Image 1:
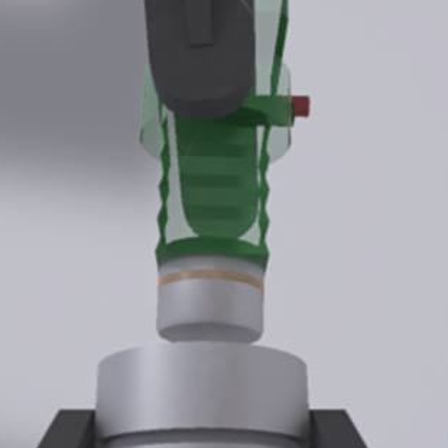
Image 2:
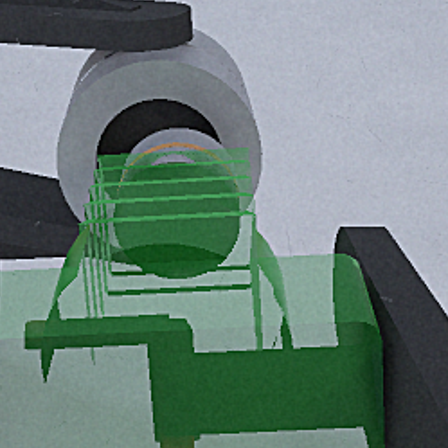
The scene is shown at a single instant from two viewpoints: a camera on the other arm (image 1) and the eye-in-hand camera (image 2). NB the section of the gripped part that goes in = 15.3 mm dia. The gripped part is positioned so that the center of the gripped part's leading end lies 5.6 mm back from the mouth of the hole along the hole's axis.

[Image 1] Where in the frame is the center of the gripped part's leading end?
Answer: (209, 335)

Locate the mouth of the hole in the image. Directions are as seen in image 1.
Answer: (202, 370)

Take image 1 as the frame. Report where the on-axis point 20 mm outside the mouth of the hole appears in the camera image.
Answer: (202, 235)

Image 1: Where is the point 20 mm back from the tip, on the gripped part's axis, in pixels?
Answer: (213, 205)

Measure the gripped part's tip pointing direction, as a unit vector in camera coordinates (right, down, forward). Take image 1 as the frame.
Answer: [-0.03, 0.94, -0.35]

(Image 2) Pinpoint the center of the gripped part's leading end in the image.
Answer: (179, 181)

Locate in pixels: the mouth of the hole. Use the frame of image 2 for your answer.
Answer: (159, 160)

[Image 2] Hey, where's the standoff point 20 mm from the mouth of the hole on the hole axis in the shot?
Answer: (158, 218)

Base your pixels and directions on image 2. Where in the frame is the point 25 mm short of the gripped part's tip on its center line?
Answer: (173, 272)

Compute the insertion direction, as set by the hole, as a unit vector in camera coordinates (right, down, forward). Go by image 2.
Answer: [-0.03, -0.20, 0.98]

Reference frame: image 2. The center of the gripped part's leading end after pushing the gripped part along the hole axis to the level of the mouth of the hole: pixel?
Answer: (178, 166)

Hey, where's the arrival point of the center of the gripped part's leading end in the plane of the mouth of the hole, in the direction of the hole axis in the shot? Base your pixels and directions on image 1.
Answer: (209, 375)

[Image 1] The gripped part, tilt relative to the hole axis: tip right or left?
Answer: Left

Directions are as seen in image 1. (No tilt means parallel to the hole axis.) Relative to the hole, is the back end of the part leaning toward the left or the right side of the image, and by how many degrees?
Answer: Toward the right side, 2 degrees

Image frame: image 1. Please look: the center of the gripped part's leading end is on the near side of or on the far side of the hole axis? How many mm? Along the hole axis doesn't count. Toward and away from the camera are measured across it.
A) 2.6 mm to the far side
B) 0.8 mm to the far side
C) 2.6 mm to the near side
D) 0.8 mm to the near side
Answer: A

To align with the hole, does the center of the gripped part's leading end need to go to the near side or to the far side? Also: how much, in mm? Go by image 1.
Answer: Near side, 2.6 mm

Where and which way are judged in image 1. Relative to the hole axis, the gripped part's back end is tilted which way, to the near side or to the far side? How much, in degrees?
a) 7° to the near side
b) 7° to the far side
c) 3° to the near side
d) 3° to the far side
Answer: c

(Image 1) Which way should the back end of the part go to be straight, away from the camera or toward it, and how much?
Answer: Away from the camera, 3 degrees.
